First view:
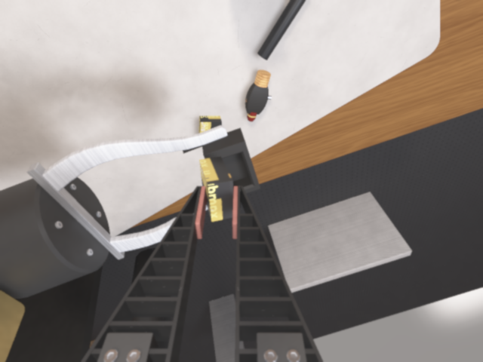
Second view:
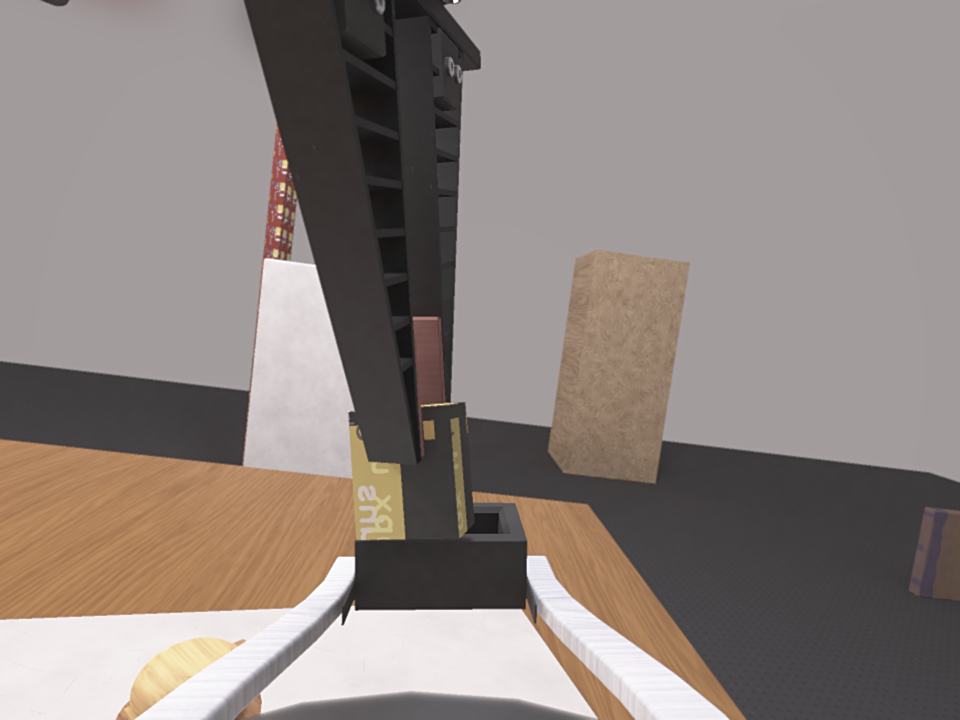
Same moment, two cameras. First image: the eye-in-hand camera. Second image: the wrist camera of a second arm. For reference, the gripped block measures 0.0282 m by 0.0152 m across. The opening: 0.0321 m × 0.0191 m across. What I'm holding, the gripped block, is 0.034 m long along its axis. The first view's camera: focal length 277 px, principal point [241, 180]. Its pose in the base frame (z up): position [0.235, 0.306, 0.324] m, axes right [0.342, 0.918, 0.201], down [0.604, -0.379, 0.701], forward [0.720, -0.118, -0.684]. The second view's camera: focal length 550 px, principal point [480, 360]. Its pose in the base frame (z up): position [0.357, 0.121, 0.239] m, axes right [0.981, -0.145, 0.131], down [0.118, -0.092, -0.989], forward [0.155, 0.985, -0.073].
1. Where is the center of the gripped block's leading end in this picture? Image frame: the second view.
[417, 531]
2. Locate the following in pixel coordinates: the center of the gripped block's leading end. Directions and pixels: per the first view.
[211, 175]
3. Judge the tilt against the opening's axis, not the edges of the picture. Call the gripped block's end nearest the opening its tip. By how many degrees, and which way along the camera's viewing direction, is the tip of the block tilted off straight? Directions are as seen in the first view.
6.4° away from the camera
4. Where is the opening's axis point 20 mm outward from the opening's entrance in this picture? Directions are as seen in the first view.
[239, 192]
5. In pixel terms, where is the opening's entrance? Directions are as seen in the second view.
[448, 519]
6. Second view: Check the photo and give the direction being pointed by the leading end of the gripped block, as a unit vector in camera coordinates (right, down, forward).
[0.08, 1.00, -0.06]
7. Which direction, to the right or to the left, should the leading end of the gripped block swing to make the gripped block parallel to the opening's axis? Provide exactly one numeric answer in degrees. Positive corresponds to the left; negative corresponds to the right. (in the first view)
-7.3
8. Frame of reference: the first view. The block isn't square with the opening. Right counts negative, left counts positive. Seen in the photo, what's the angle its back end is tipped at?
-7.3°
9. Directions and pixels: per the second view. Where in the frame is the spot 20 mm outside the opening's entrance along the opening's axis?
[448, 453]
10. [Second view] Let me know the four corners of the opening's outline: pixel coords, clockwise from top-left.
[397, 508], [499, 508], [504, 531], [390, 532]
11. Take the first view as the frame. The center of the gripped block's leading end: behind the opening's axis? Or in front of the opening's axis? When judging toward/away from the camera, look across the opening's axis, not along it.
in front
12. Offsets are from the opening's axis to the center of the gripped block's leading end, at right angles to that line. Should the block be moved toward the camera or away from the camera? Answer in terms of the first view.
away from the camera
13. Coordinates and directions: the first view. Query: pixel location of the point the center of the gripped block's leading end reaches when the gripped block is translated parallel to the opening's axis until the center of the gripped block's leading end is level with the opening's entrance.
[211, 173]
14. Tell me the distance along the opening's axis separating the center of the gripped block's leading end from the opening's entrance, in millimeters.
2.7 mm
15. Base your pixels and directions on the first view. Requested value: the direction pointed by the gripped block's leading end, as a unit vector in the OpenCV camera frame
[-0.28, -0.51, 0.82]
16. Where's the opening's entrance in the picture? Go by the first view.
[235, 174]
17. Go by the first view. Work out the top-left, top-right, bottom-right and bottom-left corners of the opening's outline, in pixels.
[215, 162], [241, 153], [252, 185], [229, 193]
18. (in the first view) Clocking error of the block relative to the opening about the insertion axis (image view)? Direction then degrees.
CW 16.4 deg
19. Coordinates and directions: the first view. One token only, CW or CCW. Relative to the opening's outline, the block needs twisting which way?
CCW
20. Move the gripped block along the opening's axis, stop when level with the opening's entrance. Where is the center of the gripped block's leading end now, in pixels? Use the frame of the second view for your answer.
[417, 541]
